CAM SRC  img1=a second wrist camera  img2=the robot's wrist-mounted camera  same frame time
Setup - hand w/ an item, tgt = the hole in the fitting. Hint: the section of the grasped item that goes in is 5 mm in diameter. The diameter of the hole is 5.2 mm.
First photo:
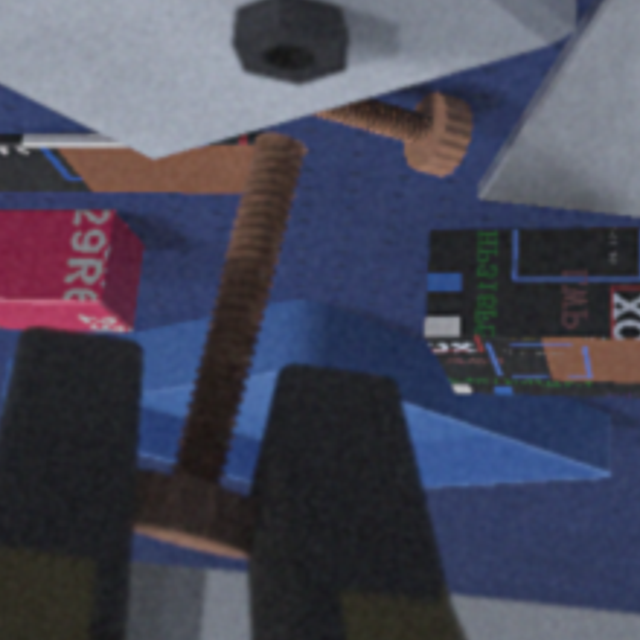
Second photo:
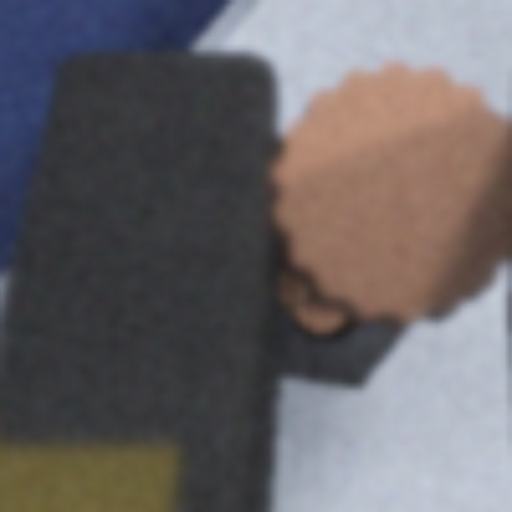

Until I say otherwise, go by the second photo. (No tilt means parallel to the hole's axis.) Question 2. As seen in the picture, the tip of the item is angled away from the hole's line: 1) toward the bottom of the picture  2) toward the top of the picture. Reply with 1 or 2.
1
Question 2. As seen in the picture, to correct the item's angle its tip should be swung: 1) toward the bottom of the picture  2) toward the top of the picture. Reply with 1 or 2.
2
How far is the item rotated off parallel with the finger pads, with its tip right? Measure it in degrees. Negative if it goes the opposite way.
-8
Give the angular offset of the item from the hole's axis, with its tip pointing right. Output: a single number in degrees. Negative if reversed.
-8
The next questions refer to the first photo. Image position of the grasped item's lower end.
(281, 143)
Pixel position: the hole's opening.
(289, 57)
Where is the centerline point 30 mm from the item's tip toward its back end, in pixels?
(202, 454)
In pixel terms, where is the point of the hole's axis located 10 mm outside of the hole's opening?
(280, 153)
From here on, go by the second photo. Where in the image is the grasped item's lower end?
(321, 290)
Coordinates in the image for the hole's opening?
(327, 300)
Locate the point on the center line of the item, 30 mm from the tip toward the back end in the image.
(382, 214)
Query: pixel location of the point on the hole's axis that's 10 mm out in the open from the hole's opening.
(321, 288)
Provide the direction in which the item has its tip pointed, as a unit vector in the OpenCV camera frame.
[-0.13, 0.31, 0.94]
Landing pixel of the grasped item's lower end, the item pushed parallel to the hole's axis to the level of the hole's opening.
(326, 301)
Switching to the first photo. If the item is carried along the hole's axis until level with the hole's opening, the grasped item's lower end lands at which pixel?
(289, 57)
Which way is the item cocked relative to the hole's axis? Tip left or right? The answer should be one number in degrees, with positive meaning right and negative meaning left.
+8
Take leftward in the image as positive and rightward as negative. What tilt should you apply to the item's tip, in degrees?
8°
